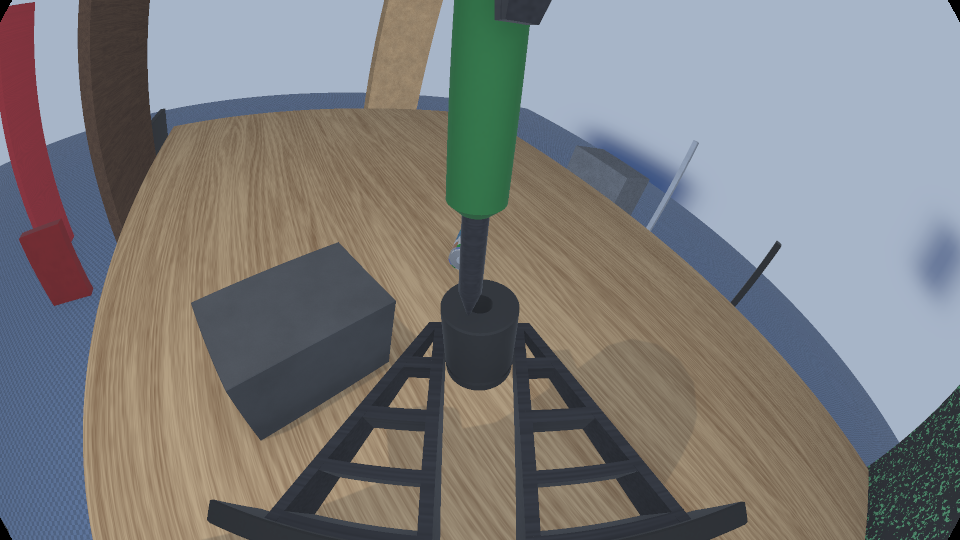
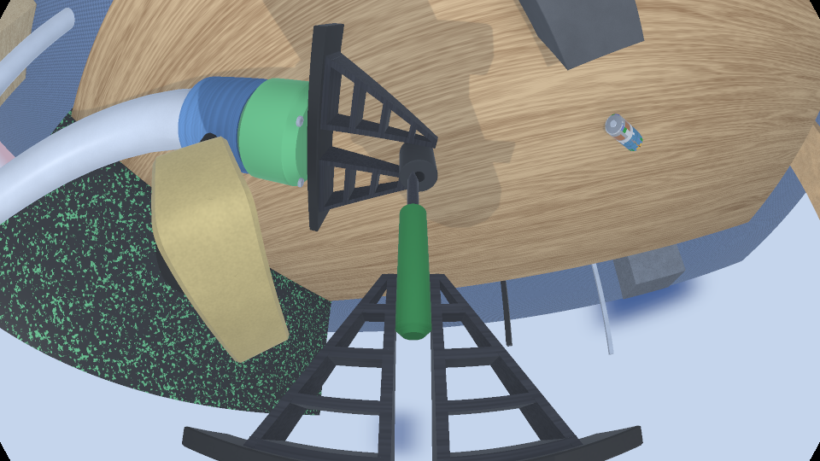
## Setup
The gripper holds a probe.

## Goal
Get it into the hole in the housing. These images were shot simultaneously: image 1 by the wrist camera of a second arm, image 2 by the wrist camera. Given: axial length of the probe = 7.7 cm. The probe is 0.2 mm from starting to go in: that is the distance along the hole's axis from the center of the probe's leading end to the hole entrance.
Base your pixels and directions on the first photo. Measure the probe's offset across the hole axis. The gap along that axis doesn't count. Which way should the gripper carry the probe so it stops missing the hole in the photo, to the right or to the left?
It should carry it to the right.
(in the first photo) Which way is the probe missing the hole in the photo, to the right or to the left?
It's missing it to the left.
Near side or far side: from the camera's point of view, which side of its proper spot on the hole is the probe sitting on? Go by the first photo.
Near side
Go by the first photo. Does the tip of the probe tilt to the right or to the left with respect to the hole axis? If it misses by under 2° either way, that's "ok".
Left
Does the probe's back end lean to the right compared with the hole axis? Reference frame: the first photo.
Yes
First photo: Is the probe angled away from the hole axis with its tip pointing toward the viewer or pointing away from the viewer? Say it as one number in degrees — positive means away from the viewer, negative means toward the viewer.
+1
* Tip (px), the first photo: (468,314)
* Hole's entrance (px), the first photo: (480,304)
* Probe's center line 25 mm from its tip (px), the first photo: (475,213)
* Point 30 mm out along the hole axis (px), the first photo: (482,178)
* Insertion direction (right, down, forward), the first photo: [-0.01, 0.77, 0.63]
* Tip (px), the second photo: (412,171)
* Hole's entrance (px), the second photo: (418,176)
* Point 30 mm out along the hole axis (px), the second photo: (422,220)
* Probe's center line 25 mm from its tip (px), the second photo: (413,208)
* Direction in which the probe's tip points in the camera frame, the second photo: [0.00, -0.73, 0.68]
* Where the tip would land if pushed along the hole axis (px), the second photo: (412,171)
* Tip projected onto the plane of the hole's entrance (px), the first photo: (468,314)
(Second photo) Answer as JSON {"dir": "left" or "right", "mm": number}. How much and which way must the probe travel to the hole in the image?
{"dir": "right", "mm": 2}
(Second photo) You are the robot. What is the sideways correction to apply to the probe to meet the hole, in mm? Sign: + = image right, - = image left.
+2 mm
